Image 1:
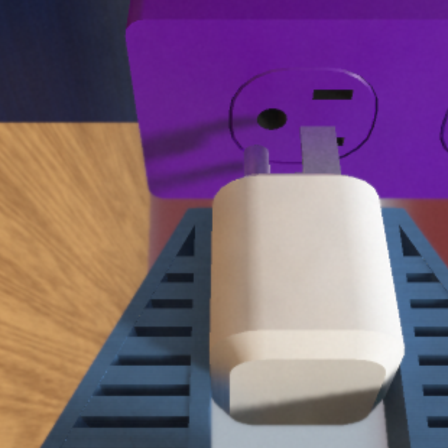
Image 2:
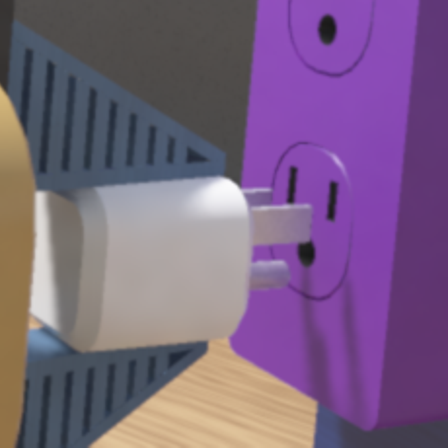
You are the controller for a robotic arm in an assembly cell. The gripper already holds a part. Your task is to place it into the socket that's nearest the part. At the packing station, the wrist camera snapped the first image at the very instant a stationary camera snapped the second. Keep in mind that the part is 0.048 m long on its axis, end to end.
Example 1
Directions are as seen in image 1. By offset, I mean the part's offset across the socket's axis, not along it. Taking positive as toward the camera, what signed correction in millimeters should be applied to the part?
+2 mm

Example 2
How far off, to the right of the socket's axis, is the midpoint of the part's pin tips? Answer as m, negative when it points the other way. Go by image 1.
-0.003

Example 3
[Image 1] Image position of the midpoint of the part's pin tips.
(286, 151)

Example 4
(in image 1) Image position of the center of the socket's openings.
(302, 119)

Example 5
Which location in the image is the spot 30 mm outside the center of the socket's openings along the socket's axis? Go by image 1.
(314, 247)

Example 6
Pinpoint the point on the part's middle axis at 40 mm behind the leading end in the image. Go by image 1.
(299, 343)

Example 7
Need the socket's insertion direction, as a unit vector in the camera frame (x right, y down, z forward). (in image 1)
[0.00, -0.79, 0.62]

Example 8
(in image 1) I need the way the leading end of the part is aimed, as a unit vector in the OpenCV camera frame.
[0.00, -0.79, 0.62]

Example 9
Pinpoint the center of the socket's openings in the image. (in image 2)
(309, 220)

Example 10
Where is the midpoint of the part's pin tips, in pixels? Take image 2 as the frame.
(287, 242)

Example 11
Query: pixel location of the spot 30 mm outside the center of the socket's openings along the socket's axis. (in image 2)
(169, 227)

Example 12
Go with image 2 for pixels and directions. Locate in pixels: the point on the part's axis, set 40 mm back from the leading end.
(92, 253)

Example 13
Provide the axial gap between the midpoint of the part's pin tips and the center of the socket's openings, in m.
0.006 m

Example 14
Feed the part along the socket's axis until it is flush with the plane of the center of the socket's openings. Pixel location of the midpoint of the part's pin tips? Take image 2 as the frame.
(315, 240)

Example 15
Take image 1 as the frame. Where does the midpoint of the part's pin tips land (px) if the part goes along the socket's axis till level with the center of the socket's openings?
(285, 127)
